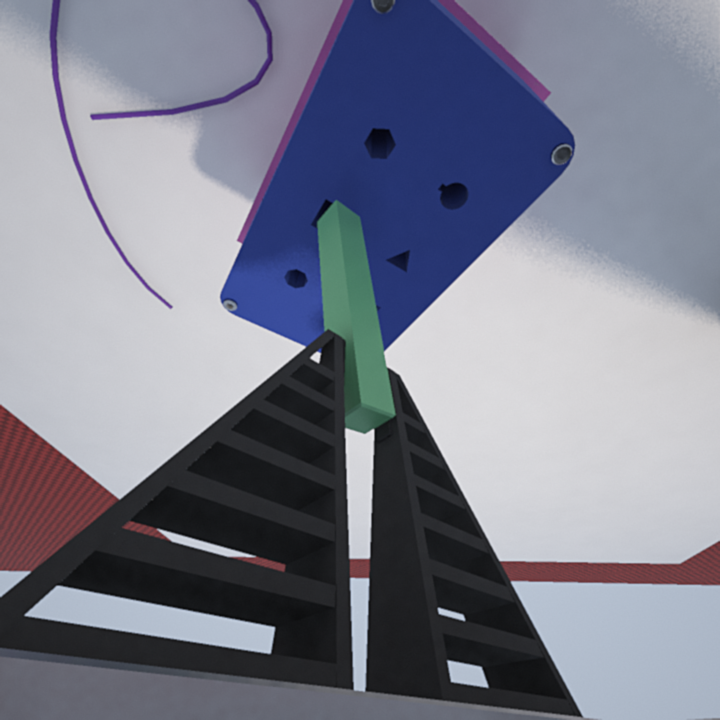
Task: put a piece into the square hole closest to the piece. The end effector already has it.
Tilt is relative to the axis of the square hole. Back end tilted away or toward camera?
away
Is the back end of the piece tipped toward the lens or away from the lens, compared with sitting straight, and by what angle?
Away from the lens, 4°
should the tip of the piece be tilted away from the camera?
yes
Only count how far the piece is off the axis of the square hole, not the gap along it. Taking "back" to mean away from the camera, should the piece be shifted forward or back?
back
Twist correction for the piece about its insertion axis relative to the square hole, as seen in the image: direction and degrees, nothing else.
counterclockwise 9°
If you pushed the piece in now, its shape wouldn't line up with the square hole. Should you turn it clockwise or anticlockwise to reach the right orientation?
Turn it anticlockwise.
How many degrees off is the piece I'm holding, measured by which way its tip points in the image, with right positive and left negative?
-9°
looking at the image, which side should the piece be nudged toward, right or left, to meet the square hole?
left
